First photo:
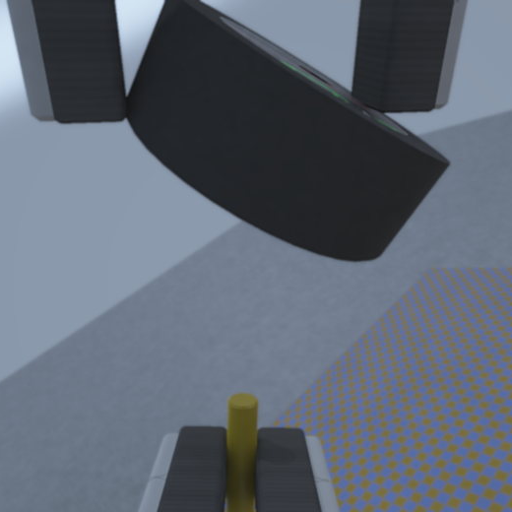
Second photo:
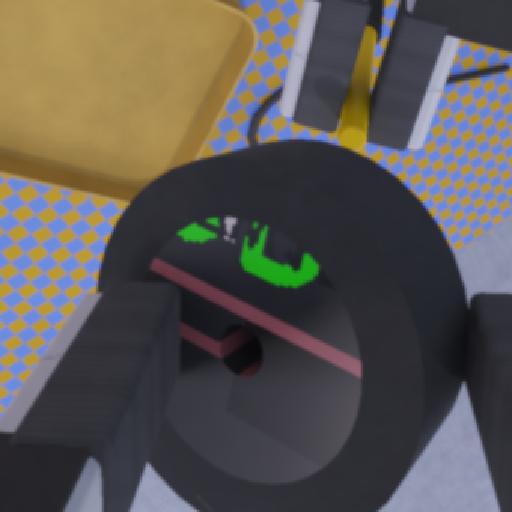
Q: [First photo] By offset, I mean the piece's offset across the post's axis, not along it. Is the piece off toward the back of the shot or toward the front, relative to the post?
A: Toward the back
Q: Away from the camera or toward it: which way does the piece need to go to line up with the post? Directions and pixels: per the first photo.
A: toward
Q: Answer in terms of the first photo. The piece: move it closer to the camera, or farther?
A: Closer
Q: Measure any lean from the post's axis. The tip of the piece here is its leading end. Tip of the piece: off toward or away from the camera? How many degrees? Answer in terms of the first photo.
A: Away, 14°
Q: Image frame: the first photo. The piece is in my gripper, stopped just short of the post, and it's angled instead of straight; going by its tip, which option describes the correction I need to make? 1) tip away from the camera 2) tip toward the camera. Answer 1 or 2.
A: 2
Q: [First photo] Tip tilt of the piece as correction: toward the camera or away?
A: As correction, the tip should be tilted 14° toward the camera.
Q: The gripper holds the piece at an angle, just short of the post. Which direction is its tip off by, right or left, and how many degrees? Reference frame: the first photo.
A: Left, 27 degrees
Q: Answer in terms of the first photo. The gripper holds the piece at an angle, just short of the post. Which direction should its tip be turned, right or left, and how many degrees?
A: Right, 27 degrees
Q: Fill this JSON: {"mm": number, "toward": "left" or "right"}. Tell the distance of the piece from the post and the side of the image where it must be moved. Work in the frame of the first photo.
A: {"mm": 2, "toward": "left"}
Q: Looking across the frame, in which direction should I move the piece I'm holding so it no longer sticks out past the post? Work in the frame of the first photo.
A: To the left.
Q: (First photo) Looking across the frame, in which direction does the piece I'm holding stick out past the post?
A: To the right.
